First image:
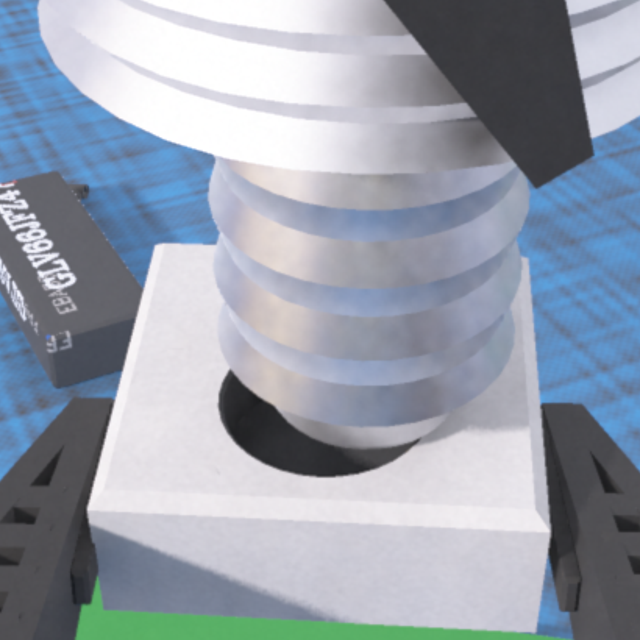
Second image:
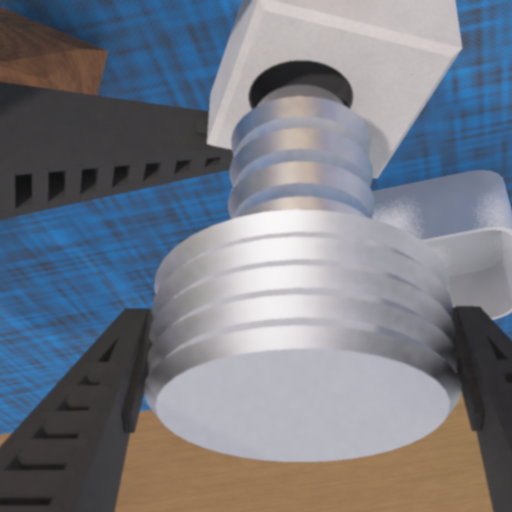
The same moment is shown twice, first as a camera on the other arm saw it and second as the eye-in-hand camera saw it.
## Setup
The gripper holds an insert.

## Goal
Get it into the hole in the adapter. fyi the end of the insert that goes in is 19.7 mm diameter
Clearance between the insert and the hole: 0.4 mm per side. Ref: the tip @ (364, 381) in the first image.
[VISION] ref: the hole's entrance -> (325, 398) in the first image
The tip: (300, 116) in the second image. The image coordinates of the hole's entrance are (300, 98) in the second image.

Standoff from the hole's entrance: 1 mm
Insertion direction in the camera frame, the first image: [0.01, 0.78, 0.63]
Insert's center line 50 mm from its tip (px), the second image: (302, 331)
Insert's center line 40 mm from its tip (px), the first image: (371, 18)
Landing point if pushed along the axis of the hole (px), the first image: (364, 391)
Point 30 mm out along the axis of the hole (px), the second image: (301, 219)
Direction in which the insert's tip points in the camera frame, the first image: [0.01, 0.78, 0.63]
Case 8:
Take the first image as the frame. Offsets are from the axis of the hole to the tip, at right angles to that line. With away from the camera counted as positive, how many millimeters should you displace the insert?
-1 mm
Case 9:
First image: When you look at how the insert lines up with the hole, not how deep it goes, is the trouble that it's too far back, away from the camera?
Yes
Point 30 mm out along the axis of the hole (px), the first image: (325, 143)
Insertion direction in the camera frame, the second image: [0.00, -0.85, 0.52]
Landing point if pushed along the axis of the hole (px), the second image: (300, 111)
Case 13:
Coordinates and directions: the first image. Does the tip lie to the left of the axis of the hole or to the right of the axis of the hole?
Right
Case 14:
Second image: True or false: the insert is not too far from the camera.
False
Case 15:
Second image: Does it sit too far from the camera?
Yes.
